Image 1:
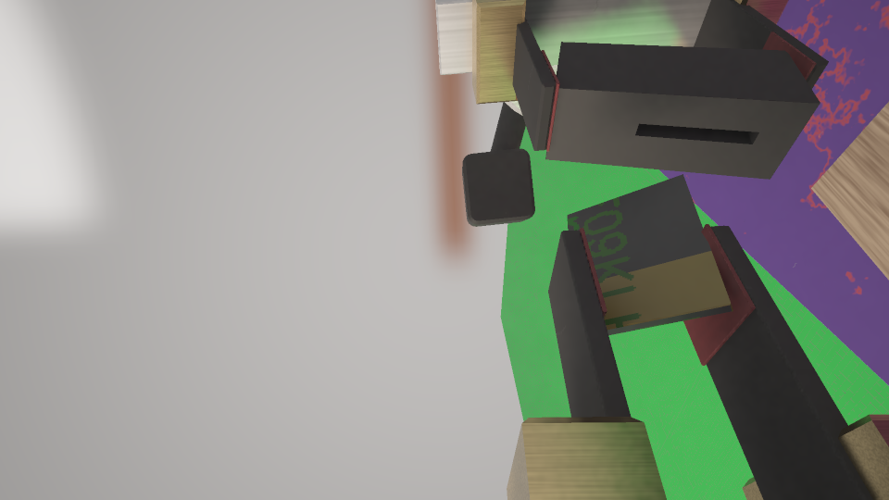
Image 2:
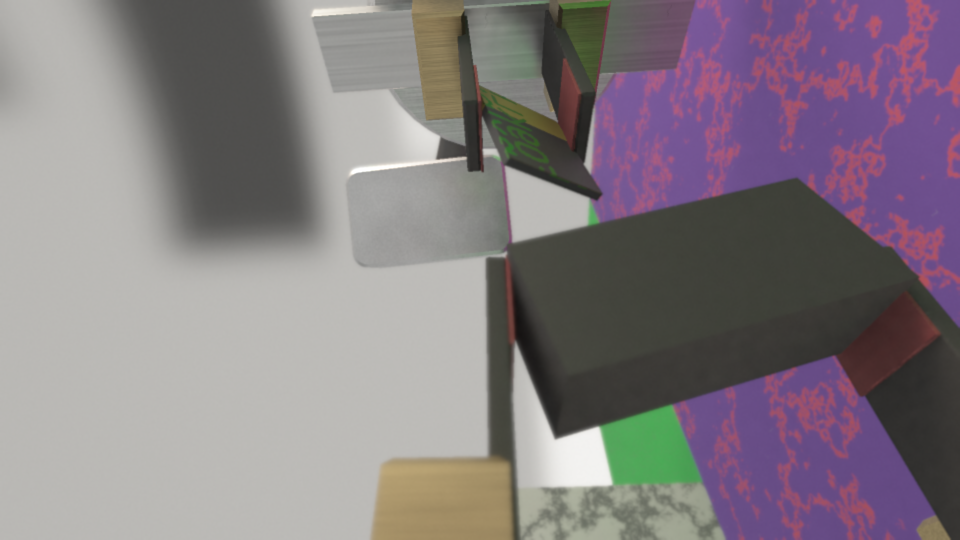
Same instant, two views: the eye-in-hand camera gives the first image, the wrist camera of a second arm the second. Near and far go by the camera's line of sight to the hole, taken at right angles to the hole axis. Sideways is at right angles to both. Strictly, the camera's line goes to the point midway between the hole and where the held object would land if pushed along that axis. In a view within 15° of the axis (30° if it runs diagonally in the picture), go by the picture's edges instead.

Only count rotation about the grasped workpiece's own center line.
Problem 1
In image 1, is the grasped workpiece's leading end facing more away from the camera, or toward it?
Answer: away
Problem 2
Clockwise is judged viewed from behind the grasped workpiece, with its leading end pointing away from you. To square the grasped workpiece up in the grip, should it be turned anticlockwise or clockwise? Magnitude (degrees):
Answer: 31.5° clockwise
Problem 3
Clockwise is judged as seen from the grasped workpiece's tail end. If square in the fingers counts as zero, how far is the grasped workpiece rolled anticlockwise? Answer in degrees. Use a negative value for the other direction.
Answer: 31.5
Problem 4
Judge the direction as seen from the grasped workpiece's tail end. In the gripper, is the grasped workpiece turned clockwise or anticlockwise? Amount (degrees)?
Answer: 31.5° anticlockwise
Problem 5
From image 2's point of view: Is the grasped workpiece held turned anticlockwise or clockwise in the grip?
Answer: clockwise
